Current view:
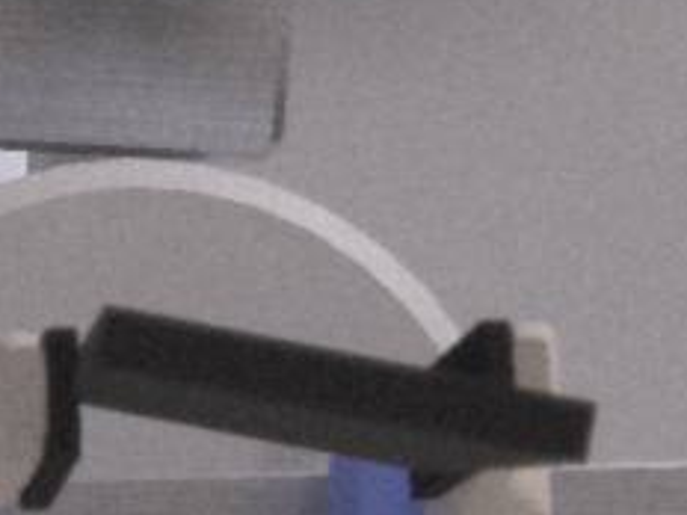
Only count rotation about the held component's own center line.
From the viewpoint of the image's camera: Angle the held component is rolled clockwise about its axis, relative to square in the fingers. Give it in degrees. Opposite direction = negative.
12
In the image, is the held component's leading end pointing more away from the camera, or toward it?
Toward
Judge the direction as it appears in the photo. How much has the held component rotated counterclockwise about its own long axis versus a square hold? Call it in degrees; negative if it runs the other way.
-12
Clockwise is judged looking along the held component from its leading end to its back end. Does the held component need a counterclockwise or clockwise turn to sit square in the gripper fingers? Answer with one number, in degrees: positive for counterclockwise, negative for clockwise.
12
